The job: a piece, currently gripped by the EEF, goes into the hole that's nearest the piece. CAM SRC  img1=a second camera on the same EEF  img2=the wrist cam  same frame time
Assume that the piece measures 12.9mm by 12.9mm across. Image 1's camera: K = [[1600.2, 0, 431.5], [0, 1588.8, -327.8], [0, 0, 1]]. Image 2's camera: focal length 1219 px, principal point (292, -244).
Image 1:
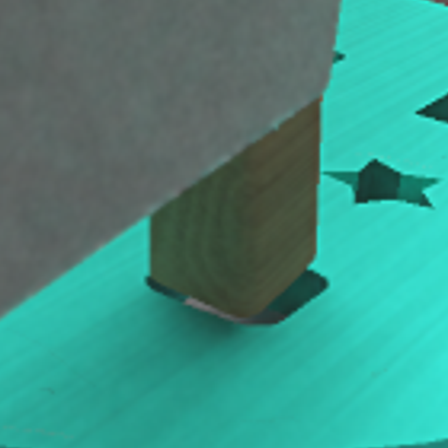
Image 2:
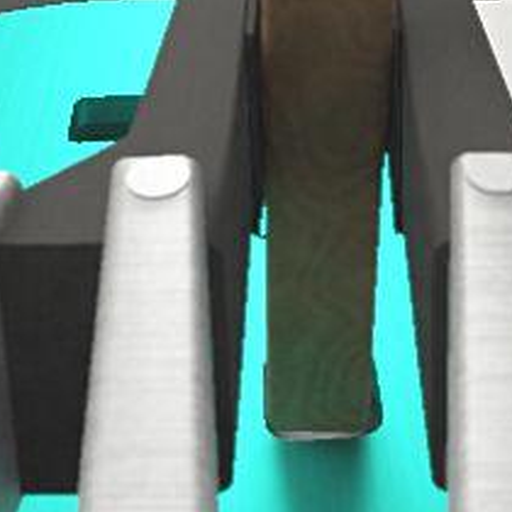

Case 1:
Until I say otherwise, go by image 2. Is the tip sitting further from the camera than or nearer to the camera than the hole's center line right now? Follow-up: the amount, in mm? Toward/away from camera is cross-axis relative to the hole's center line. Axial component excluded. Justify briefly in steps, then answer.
Image 2: tip at (317, 382), hole at (321, 390)
Image 1: tip at (233, 261), hole at (238, 280)
Let g be the gap along the axis, d the offset away from image 2's camera, and s the offset to the right in image 2
s ≈ -0.5 mm
In image 2 it looks 0.9 mm out along the axis: 0.72 g + 0.69 d = 0.9
In image 1 it looks -0.7 mm across the axis (right is positive): 0.51 d + 0.86 s = -0.7
Solving: g = 1.8 mm, d = -0.5 mm
=> 0.5 mm nearer
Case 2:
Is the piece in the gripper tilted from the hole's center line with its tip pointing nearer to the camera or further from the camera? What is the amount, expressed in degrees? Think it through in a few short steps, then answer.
If it were straight, the piece would be seen about 47° from end-on
It's seen about 32° from end-on
Its tail end leans 47 - 32 = 15° nearer to the camera, so its tip points further from the camera
=> 15° further
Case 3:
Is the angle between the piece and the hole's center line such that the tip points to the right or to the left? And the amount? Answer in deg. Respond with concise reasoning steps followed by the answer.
Tip at (317, 382)
50 mm back along its center line: (324, 100)
If it were straight, that would be at (309, 30)
The difference has a component of 13.3 px to the right
At about 8.96 px/mm, that's 13.3 / 8.96 = 1.5 mm
Its tail end leans asin(1.5 / 50) = 2° that way, so its tip points to the left
=> 2° left
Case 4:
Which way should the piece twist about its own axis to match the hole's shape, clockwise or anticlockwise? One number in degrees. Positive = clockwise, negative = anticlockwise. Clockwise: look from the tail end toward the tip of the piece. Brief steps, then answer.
Across its tip, its midline runs from (267, 381) to (367, 383)
Matched to the hole, that would run from (267, 385) to (367, 380)
So it's rolled about 4° clockwise
=> -4
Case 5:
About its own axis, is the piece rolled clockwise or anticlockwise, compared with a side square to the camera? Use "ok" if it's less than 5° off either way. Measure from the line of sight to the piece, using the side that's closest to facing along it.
ok
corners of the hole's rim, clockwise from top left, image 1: (133, 282), (215, 234), (339, 277), (265, 332)
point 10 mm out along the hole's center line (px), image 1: (253, 181)
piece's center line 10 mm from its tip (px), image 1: (235, 173)
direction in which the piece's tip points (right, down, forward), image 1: [-0.05, 0.96, 0.29]
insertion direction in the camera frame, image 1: [-0.15, 0.99, 0.06]
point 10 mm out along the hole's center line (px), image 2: (320, 326)
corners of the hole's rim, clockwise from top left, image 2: (263, 351), (371, 345), (385, 433), (266, 440)
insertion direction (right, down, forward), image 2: [0.02, 0.96, 0.28]
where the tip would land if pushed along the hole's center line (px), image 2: (317, 394)
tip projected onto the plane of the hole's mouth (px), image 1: (231, 280)
